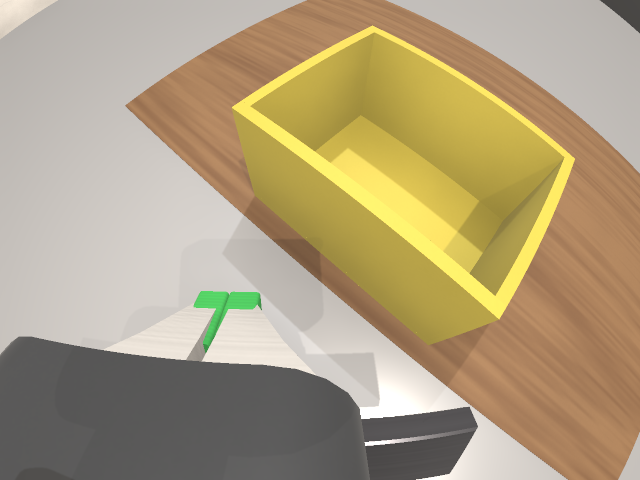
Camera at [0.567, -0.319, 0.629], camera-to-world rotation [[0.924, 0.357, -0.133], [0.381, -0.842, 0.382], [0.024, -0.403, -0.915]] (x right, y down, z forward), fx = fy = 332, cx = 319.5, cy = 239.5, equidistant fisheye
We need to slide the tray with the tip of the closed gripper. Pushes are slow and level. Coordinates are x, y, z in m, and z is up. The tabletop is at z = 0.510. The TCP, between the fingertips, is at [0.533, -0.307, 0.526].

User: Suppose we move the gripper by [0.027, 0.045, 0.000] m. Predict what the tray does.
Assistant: It slides along with almost no turn.

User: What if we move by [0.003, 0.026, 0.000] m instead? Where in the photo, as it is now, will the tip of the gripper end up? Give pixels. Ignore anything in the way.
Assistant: [272, 235]
